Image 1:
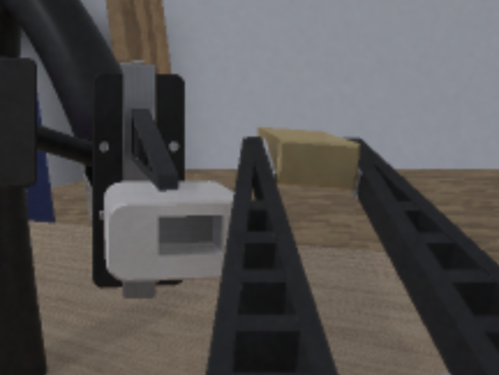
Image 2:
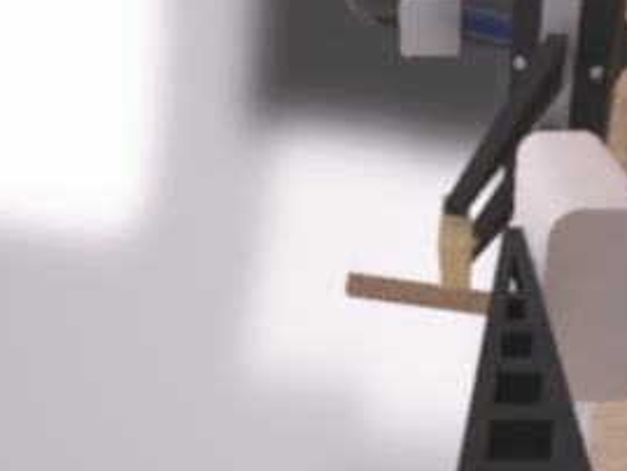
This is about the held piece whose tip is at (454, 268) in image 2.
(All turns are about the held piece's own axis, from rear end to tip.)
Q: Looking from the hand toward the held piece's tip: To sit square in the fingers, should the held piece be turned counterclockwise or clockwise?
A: Counterclockwise

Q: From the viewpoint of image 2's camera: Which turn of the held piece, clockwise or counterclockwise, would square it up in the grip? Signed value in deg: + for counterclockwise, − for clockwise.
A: -4

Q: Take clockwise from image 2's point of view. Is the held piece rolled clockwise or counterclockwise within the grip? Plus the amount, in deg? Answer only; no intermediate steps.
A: 4° counterclockwise
